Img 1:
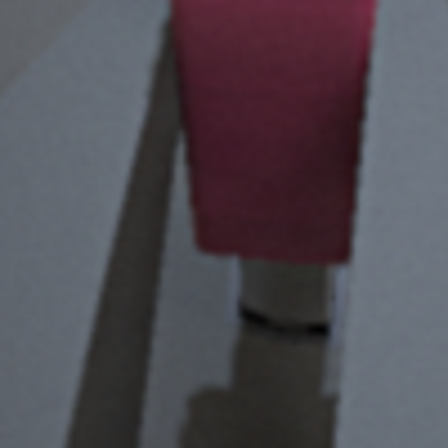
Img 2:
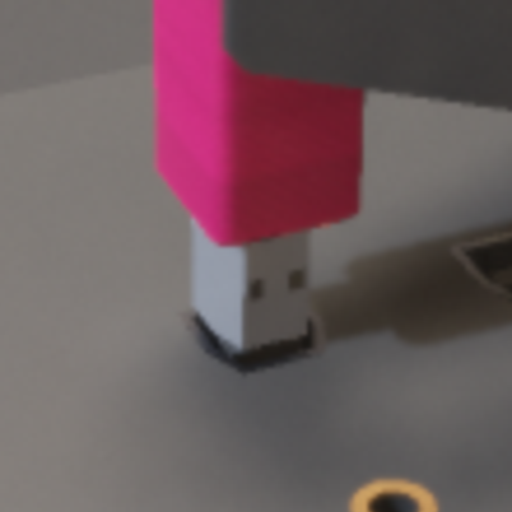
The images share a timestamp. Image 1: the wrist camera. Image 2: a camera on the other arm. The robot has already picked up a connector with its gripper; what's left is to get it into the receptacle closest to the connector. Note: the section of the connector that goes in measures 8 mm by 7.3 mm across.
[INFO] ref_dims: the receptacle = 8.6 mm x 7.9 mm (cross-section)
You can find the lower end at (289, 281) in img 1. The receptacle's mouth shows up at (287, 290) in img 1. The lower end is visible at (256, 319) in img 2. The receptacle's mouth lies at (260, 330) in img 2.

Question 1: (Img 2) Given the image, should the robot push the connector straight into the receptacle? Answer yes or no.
Yes. It's lined up and straight, so push it straight in.
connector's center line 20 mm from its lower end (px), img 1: (284, 138)
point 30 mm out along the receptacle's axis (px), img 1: (279, 65)
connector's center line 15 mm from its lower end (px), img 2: (258, 160)
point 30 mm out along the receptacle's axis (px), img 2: (262, 0)
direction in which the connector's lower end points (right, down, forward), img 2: [-0.05, 0.79, 0.60]
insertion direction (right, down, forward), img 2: [-0.05, 0.79, 0.60]
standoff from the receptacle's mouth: 1.1 mm
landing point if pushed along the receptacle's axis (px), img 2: (256, 330)
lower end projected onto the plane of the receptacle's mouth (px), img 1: (289, 288)
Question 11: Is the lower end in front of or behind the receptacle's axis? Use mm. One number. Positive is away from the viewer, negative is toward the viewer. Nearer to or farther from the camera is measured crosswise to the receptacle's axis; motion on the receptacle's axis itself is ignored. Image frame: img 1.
0.2
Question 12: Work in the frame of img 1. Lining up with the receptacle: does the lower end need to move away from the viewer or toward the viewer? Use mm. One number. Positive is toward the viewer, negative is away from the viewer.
0.2
